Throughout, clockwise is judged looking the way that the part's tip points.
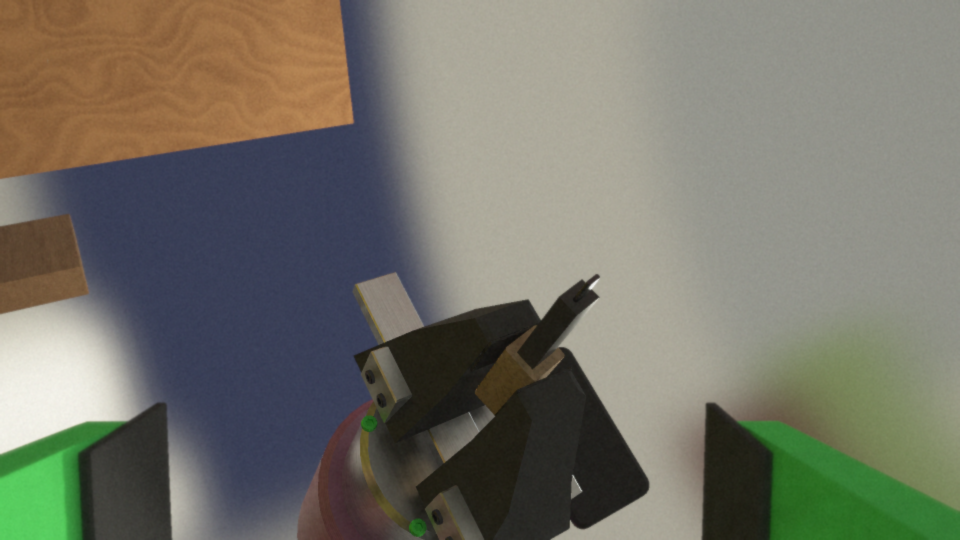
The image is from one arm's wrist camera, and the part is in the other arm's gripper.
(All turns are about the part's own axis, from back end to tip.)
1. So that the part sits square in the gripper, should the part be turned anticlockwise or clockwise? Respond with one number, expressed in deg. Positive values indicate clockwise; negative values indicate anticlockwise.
-15

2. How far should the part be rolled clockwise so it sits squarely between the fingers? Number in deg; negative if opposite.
-15

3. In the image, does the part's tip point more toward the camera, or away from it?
toward
